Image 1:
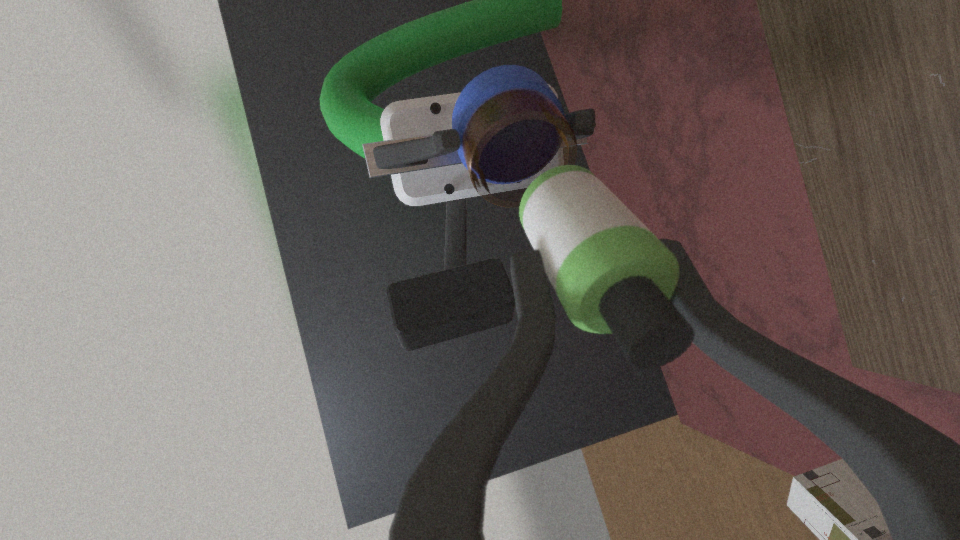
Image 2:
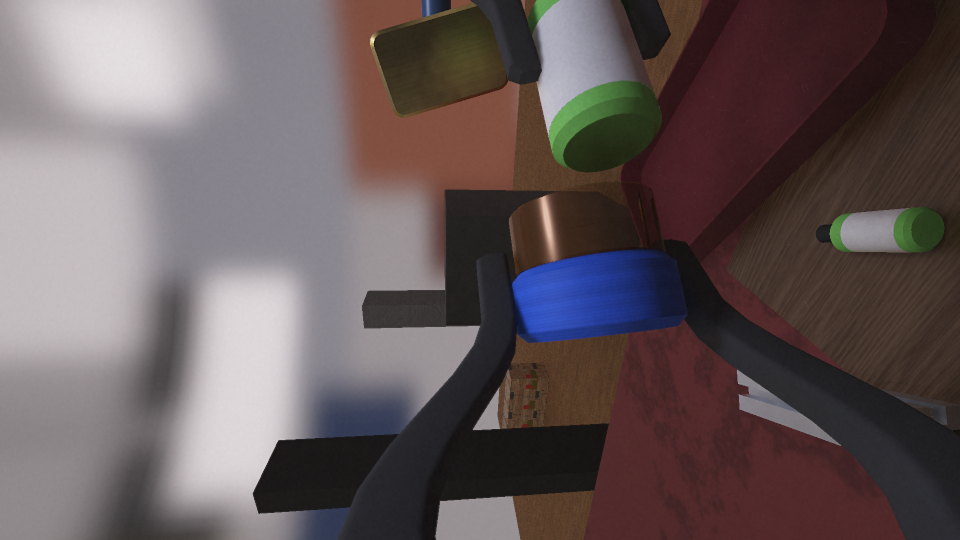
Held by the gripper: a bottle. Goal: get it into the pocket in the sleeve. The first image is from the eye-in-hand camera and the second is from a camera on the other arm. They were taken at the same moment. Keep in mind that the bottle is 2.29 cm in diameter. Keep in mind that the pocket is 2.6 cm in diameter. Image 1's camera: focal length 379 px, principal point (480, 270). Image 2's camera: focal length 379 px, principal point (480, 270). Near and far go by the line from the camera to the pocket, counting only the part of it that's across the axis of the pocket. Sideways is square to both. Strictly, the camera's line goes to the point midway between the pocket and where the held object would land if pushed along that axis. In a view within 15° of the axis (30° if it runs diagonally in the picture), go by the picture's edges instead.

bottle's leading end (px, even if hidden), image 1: (558, 202)
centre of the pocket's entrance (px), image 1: (524, 164)
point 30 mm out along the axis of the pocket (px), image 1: (557, 236)
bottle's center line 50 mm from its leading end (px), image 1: (656, 339)
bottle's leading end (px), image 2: (607, 145)
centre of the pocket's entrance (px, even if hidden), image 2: (577, 209)
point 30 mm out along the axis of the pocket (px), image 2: (557, 89)
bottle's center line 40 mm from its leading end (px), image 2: (570, 15)
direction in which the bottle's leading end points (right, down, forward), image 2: [0.12, 0.93, -0.35]
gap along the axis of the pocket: 11.5 mm
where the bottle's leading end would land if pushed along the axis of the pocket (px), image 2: (617, 196)
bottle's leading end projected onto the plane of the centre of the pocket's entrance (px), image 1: (545, 178)
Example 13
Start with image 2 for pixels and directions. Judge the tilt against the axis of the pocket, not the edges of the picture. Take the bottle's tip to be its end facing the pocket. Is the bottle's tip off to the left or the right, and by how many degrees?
The right, 3°
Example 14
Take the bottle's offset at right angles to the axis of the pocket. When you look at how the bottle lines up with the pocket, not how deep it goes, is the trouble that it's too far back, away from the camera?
No
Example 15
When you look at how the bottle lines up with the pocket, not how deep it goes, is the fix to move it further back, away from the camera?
Yes
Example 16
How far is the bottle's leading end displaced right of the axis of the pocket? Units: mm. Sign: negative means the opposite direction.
8.4
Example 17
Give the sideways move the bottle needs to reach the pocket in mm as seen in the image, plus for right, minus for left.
-8.4 mm
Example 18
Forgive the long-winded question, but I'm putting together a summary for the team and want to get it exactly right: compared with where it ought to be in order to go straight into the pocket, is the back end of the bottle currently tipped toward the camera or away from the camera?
Away
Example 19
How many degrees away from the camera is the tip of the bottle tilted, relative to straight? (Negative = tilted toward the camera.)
-10°
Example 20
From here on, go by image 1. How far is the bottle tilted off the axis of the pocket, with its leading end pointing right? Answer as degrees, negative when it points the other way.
-4
